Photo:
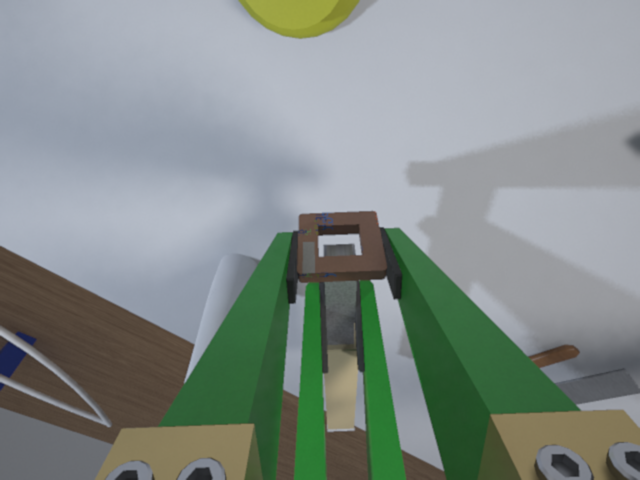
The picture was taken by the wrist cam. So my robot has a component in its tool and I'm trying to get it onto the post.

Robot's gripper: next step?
It's lined up and straight, so slide it straight on.

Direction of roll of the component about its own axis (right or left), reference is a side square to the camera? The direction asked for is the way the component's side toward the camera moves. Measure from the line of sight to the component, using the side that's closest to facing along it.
Right

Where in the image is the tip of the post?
(339, 253)

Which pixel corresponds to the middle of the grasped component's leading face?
(339, 249)

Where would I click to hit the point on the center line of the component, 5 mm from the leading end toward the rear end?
(339, 239)

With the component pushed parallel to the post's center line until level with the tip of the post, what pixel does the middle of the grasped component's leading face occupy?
(339, 253)

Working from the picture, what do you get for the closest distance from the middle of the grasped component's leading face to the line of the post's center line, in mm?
0 mm
